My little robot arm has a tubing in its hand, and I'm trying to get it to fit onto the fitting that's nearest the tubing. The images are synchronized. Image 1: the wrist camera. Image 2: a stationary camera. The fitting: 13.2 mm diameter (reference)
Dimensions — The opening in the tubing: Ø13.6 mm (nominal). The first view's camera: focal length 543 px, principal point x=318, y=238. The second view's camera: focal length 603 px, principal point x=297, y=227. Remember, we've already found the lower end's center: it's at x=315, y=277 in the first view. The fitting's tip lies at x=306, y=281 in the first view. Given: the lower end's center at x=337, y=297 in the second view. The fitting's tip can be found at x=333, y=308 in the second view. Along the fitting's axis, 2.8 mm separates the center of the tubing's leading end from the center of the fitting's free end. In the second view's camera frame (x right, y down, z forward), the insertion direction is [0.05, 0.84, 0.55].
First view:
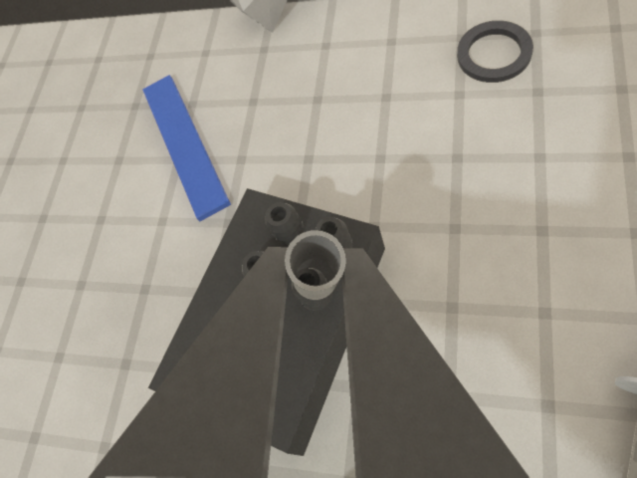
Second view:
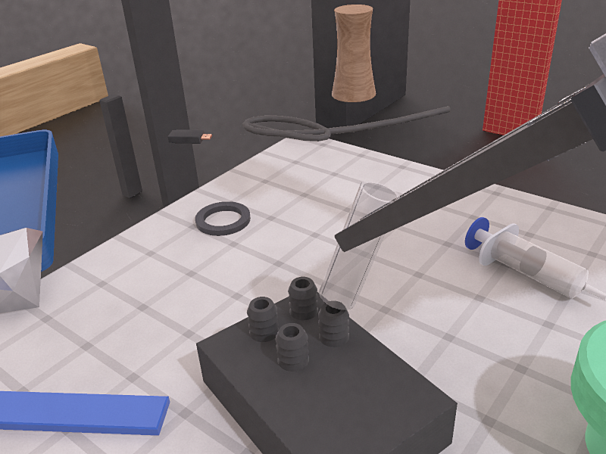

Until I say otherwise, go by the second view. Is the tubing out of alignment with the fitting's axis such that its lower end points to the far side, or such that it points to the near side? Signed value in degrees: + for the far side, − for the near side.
-4
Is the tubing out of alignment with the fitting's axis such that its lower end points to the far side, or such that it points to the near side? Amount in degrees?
4 deg to the near side
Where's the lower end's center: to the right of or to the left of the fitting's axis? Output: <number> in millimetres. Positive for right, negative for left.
2
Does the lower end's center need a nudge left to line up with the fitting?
Yes
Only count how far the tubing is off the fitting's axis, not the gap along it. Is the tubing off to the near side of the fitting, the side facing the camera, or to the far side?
far
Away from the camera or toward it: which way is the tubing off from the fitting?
away
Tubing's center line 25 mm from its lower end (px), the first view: x=315, y=270
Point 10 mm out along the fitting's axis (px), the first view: x=299, y=271
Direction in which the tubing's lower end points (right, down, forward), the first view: [-0.01, 0.15, 0.99]
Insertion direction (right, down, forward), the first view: [0.22, 0.39, 0.89]
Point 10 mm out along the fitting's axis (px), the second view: x=332, y=290
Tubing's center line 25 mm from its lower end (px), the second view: x=356, y=249
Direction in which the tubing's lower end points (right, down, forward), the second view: [-0.28, 0.83, 0.48]
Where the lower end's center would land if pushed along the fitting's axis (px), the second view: x=337, y=303
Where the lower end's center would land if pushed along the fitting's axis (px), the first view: x=316, y=279
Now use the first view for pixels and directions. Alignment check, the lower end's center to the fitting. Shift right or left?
Left
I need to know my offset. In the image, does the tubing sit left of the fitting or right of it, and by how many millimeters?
Right of it, 4 mm
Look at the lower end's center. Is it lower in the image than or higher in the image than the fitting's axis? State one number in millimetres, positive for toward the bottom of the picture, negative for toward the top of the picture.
0
